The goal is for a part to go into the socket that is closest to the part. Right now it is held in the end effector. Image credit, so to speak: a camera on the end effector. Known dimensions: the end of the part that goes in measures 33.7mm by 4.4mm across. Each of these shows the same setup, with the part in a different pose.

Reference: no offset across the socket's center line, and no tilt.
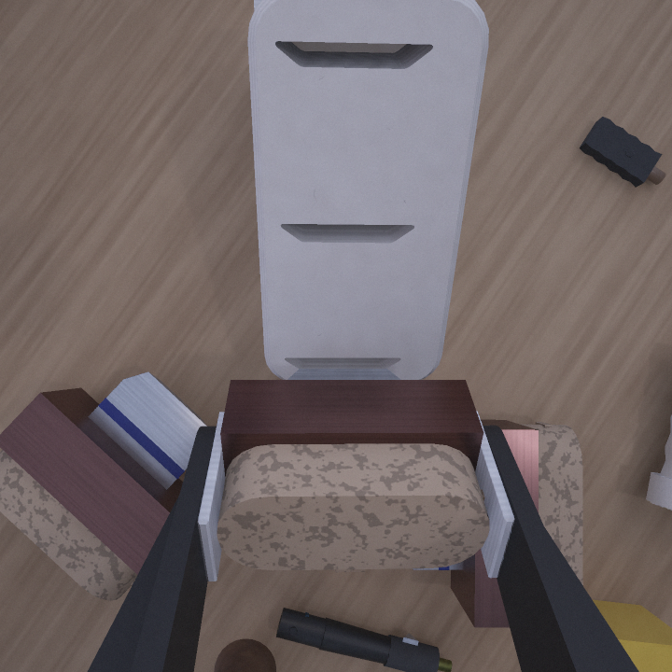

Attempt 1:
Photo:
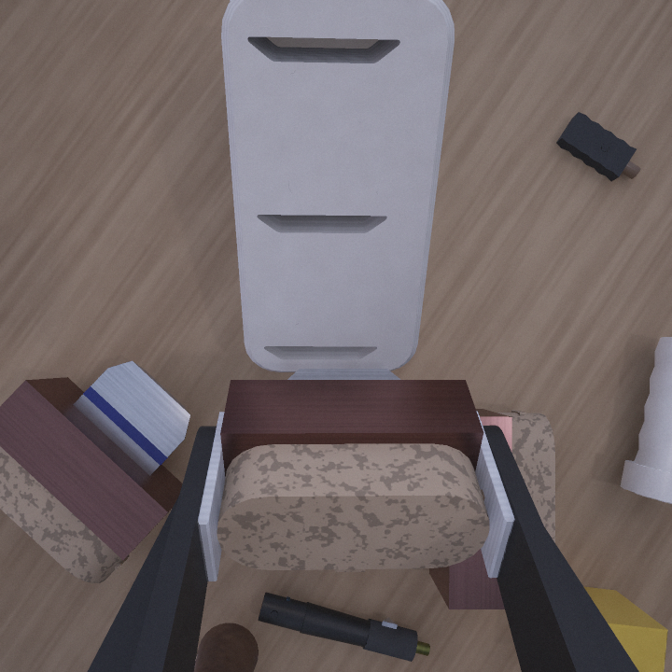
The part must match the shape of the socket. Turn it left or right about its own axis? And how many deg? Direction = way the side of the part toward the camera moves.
0°
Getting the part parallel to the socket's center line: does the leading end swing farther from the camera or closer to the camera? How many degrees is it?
0°
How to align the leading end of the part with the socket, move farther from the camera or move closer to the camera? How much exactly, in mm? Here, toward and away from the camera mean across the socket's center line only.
0 mm
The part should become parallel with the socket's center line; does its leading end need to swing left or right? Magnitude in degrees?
0°
